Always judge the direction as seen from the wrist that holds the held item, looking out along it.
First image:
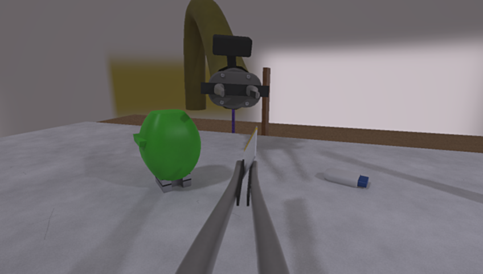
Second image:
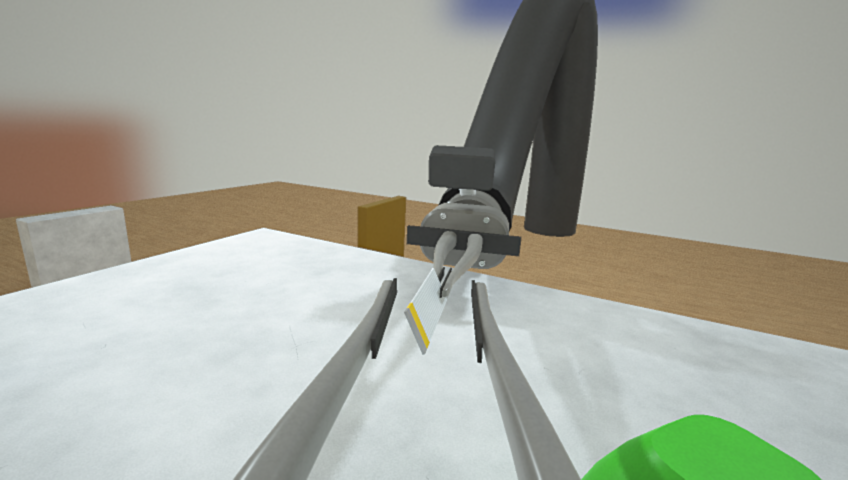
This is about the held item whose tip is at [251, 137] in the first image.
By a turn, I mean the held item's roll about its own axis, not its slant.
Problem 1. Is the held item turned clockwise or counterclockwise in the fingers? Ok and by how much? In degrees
clockwise, 27°
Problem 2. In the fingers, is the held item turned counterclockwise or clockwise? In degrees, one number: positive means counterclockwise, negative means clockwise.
-27
